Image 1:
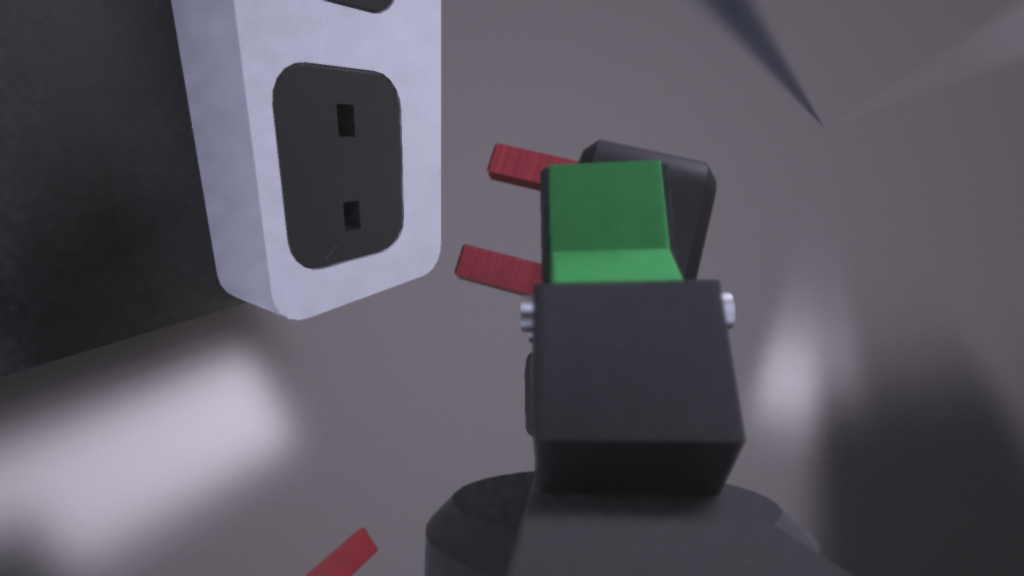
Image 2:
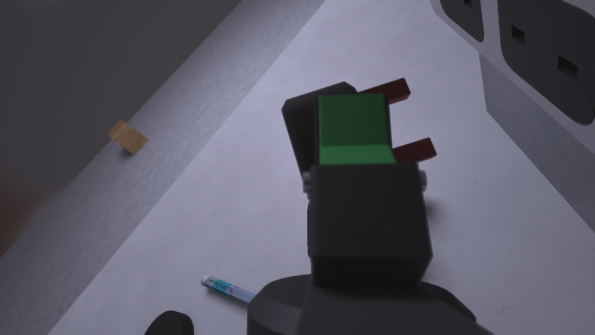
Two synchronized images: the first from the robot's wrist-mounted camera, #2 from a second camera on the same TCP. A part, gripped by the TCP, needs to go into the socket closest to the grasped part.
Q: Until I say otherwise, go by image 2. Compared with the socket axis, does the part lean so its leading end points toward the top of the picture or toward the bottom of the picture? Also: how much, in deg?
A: 8° down
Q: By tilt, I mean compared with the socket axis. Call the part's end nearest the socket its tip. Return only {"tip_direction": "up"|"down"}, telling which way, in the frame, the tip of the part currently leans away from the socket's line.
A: {"tip_direction": "down"}
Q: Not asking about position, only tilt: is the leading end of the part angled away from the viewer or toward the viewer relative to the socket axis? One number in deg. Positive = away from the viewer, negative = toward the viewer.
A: 19
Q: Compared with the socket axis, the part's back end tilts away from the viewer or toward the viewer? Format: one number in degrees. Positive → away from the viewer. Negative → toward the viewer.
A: -19
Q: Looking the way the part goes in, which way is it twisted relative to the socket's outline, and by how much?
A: Clockwise, 33°
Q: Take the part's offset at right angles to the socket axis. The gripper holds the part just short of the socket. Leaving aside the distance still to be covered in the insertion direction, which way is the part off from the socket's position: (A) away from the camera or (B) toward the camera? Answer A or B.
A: B
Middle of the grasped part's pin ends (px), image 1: (476, 210)
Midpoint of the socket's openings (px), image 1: (349, 170)
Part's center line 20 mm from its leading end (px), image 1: (572, 233)
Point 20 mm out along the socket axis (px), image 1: (412, 179)
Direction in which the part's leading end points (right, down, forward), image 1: [-0.96, -0.26, 0.15]
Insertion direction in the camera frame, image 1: [-0.85, -0.22, 0.48]
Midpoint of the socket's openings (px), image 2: (540, 49)
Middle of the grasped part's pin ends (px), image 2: (419, 116)
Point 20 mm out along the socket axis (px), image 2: (468, 83)
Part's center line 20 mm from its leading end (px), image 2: (361, 135)
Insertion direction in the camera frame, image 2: [0.85, -0.40, -0.35]
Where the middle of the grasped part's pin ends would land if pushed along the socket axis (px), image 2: (549, 56)
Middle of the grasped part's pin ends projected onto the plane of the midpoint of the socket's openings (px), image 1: (349, 187)
